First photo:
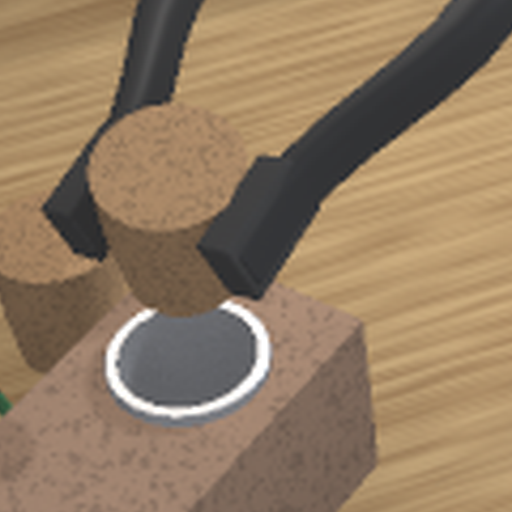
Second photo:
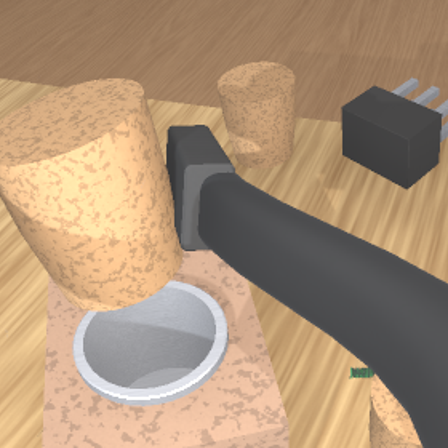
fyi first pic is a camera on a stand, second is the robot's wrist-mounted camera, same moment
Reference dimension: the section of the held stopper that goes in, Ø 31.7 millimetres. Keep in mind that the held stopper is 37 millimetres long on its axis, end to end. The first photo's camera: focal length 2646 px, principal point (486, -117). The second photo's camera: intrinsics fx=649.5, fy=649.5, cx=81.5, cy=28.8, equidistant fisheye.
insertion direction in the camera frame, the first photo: [0.05, 0.81, 0.59]
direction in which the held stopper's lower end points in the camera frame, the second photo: [0.34, 0.91, 0.23]
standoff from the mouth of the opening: 27 mm
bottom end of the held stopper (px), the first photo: (186, 266)
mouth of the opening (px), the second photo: (148, 334)
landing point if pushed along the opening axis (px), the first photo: (199, 350)
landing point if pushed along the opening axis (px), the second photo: (143, 343)
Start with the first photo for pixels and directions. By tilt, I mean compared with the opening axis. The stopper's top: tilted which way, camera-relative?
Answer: Toward the camera.
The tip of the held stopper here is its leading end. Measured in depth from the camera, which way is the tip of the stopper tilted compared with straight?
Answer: Away from the camera
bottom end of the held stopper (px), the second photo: (121, 268)
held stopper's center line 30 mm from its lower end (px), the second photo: (71, 149)
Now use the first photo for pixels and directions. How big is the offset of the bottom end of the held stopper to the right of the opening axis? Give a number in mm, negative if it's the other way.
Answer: +3
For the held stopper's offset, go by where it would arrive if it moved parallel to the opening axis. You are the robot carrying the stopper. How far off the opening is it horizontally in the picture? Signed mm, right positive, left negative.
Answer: +3 mm
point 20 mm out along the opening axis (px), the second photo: (133, 279)
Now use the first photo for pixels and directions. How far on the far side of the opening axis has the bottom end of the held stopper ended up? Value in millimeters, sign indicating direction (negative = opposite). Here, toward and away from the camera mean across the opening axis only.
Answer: +1
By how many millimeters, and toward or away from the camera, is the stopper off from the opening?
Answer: 1 mm away from the camera.
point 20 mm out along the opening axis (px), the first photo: (177, 292)
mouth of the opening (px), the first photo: (187, 355)
